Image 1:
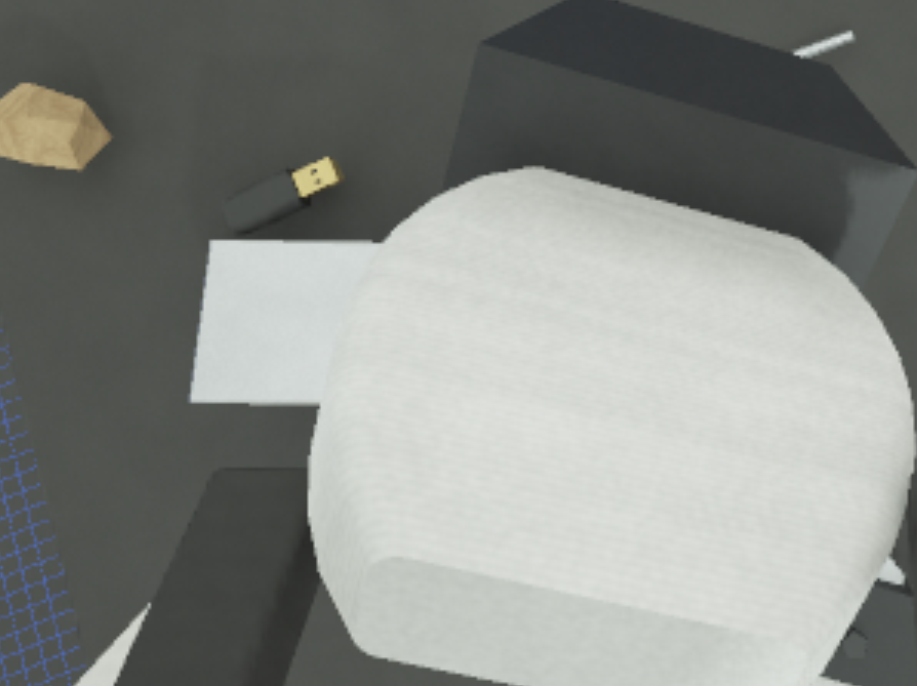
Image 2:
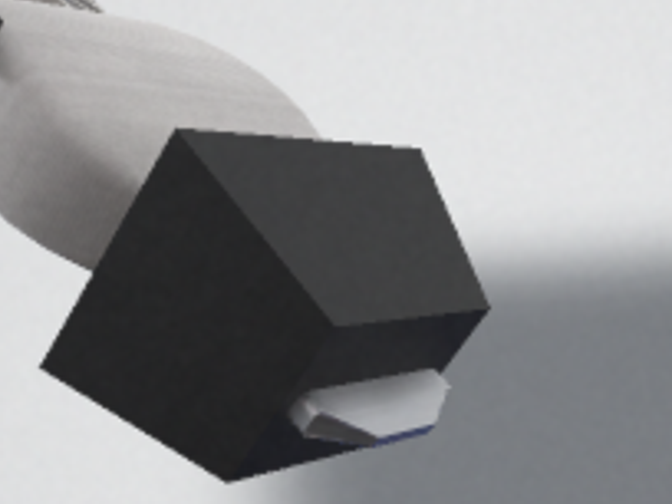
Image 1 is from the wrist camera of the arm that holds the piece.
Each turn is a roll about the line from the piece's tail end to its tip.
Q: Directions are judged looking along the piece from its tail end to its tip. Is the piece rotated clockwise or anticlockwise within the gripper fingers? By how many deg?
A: clockwise, 19°
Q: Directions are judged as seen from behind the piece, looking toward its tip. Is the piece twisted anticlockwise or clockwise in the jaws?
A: clockwise
